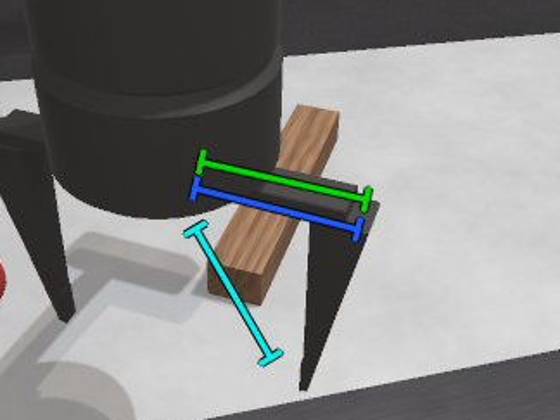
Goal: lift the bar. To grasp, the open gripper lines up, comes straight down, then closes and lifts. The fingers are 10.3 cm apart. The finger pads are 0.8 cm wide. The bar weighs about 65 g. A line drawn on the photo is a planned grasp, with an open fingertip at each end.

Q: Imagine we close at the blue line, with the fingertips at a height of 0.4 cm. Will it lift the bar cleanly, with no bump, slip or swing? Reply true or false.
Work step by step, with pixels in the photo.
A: Open fingertips: [194, 188] and [357, 229]
Way in: clear.
The fingers overlap it by 1.9 cm from their tips.
Width at the pads: 2.9 cm
Once gripped, the pads press on it head-on.
Weight: about 65 g
Center of mass: [281, 191], 0.8 cm horizontally from the middle of where it's gripped
The pads can hold that.
Answer: true
